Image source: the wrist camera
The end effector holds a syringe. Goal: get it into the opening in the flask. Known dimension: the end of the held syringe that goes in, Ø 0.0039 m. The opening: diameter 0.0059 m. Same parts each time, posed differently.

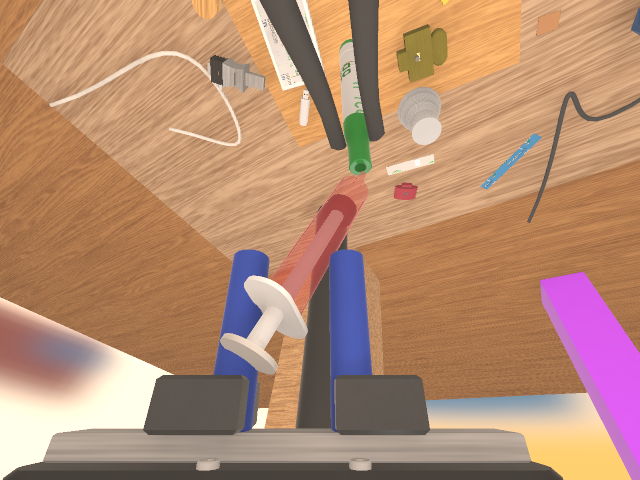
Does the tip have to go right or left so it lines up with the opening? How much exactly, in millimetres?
Left, 1.1 mm

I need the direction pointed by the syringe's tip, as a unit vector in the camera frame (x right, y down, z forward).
[0.41, -0.66, 0.63]

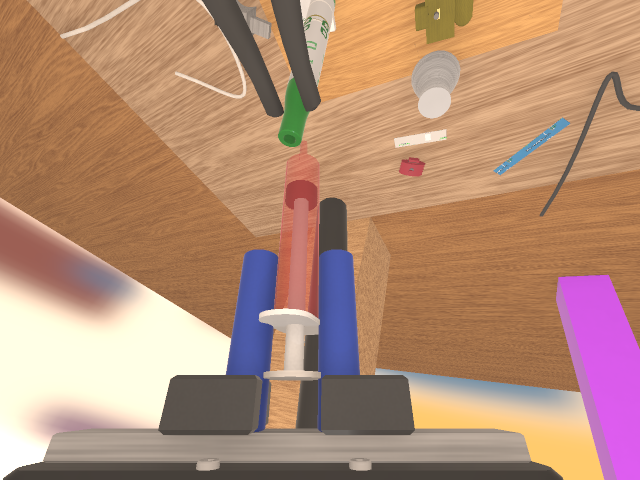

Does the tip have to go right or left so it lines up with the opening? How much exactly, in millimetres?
Left, 6.9 mm

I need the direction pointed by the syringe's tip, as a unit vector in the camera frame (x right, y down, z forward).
[0.00, -0.87, 0.49]

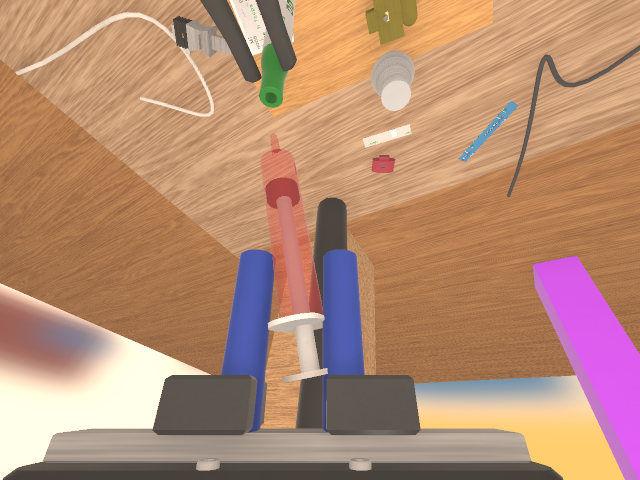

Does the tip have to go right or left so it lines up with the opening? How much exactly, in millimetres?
Left, 3.2 mm

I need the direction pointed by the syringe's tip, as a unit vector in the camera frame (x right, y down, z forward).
[-0.19, -0.90, 0.40]

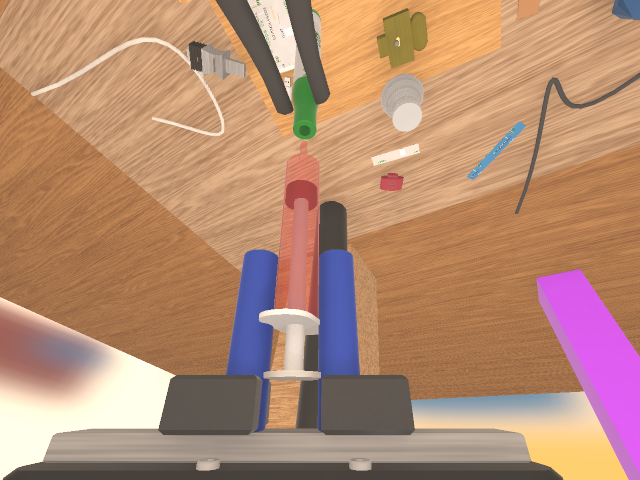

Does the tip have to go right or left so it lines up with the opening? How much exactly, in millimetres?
0.0 mm

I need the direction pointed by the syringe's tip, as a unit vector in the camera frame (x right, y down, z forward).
[0.00, -0.87, 0.49]

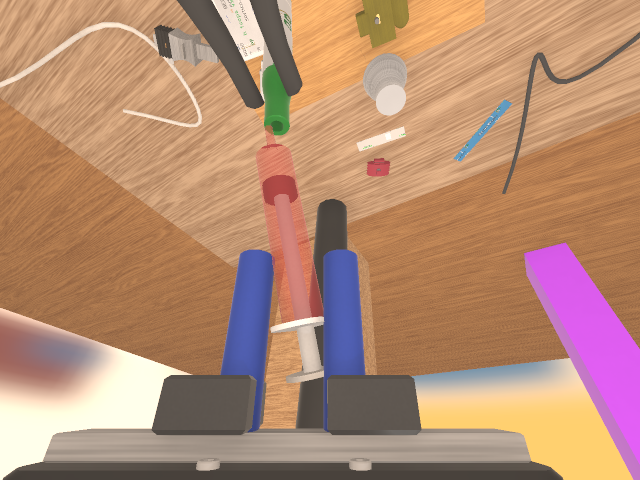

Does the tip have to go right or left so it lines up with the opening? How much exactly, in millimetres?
Right, 3.5 mm

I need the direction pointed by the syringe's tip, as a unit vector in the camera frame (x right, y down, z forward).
[-0.21, -0.93, 0.32]

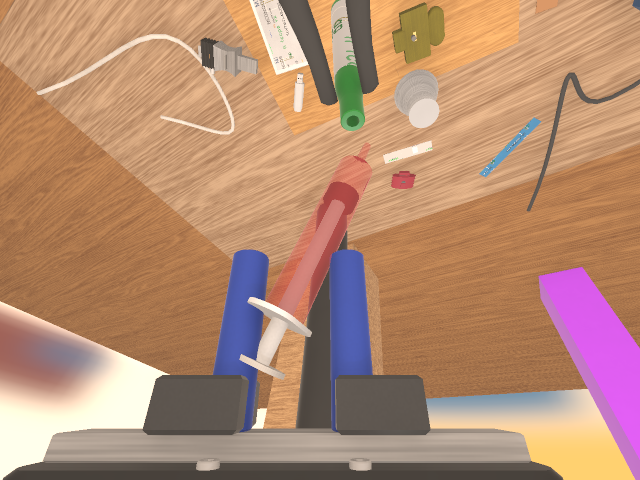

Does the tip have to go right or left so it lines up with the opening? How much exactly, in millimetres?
Left, 5.2 mm

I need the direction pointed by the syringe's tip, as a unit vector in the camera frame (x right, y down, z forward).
[0.40, -0.82, 0.40]

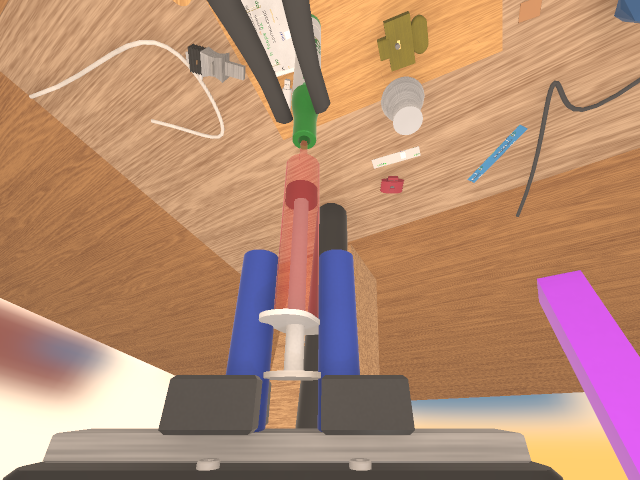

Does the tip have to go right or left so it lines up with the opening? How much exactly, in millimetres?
0.0 mm

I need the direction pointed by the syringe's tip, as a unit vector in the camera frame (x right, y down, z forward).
[0.00, -0.87, 0.49]

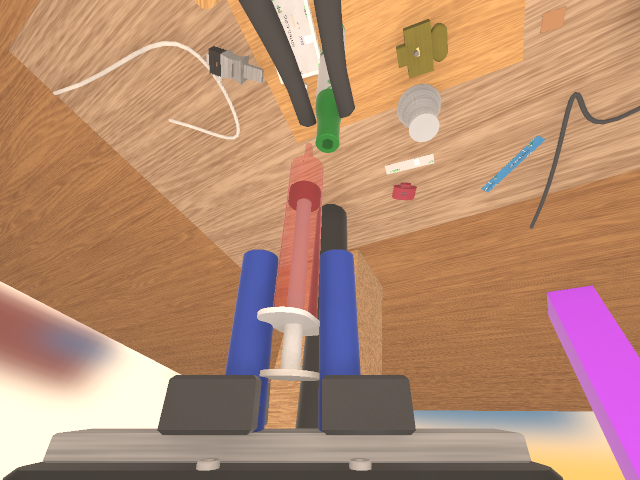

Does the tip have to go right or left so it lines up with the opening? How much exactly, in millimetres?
Right, 8.4 mm

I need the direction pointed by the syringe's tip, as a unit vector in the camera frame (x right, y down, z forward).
[0.03, -0.86, 0.51]
